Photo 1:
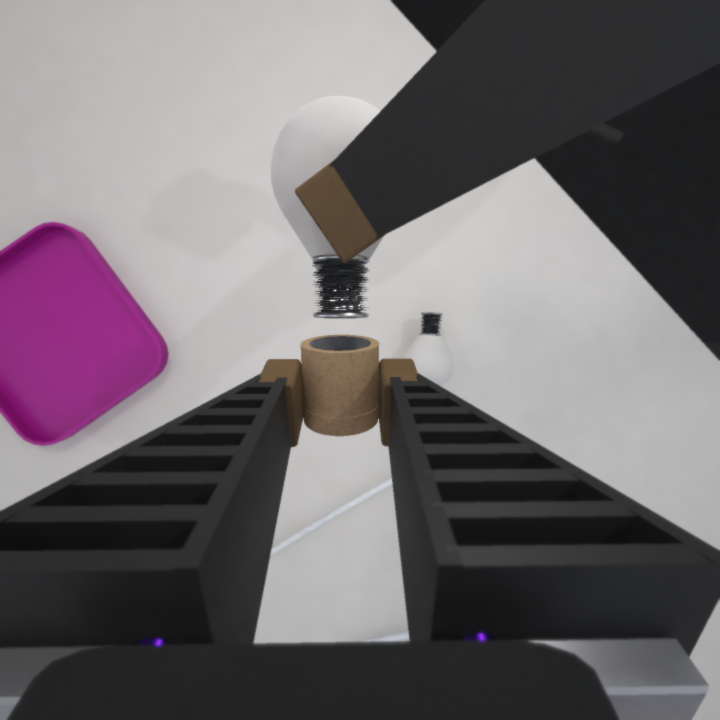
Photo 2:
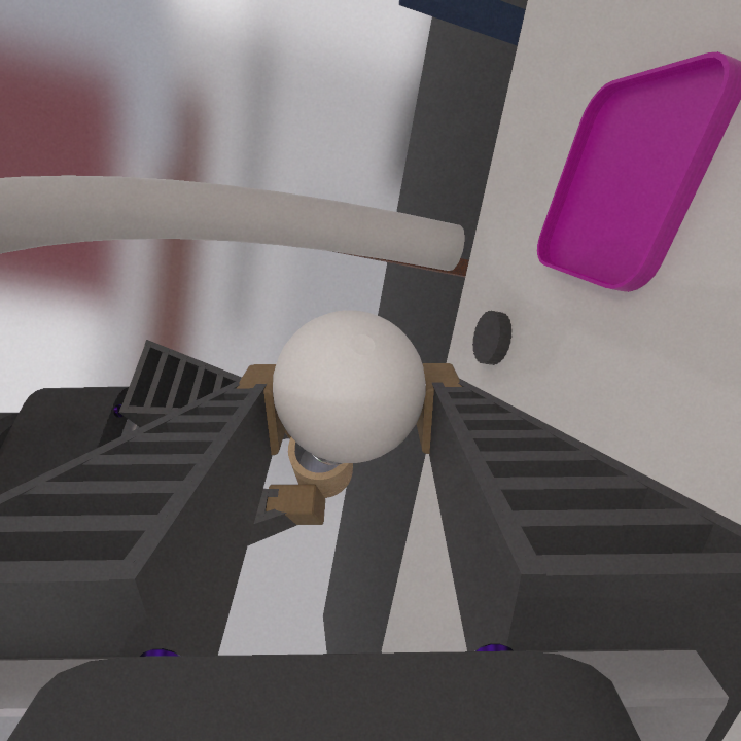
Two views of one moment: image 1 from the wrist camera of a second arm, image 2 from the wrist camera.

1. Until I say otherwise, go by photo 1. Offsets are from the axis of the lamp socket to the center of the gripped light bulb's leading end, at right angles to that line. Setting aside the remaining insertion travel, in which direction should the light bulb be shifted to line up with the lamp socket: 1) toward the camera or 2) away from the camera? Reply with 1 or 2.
1
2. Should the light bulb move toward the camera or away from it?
toward
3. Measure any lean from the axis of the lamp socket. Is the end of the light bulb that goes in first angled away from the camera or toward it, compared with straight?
toward
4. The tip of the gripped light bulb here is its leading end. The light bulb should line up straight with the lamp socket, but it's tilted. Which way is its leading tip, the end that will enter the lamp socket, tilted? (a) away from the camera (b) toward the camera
b
